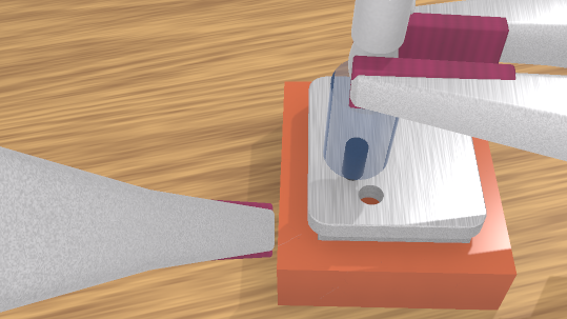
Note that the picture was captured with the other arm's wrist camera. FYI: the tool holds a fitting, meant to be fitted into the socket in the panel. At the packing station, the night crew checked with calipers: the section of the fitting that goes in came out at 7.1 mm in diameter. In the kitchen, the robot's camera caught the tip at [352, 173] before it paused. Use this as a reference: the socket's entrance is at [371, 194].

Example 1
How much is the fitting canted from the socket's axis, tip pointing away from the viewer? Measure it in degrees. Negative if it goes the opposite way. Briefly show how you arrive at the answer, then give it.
If it were straight, the fitting would be seen about 41° from end-on
It's seen about 35° from end-on
Its rear end leans 41 - 35 = 6° toward the viewer, so its tip points away from the viewer
=> 6
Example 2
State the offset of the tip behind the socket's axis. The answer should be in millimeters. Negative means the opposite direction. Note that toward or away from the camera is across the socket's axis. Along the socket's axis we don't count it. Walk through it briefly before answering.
Tip at [352, 173], socket at [371, 194]
Gap along the axis ≈ 1.9 mm
Pushed straight in, it lands at [351, 177]
Its miss has a component of 14.9 px away from the viewer
Scale that way ≈ 2.39 px/mm
Offset = 14.9 / 2.39 = 6.2 mm
=> 6.2
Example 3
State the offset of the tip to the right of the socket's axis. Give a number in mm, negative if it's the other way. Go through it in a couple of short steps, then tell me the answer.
Tip at [352, 173], socket at [371, 194]
Gap along the axis ≈ 1.9 mm
Pushed straight in, it lands at [351, 177]
Its miss has a component of 21.6 px to the left
Scale that way ≈ 3.13 px/mm
Offset = 21.6 / 3.13 = 6.9 mm
=> -6.9
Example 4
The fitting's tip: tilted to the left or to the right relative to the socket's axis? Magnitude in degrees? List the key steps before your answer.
Tip at [352, 173]
50 mm back along its center line: [372, 62]
If it were straight, that would be at [366, 48]
The difference has a component of 7.9 px to the right
At about 3.89 px/mm, that's 7.9 / 3.89 = 2.0 mm
Its rear end leans asin(2.0 / 50) = 2° that way, so its tip points to the left
=> 2° left
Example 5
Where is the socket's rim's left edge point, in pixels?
[358, 193]
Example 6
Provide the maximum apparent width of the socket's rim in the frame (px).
25
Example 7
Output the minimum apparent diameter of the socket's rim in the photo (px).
20
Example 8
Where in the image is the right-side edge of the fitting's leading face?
[361, 174]
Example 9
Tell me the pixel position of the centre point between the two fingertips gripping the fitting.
[352, 58]
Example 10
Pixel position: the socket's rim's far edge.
[372, 185]
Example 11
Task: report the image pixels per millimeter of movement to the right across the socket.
3.2
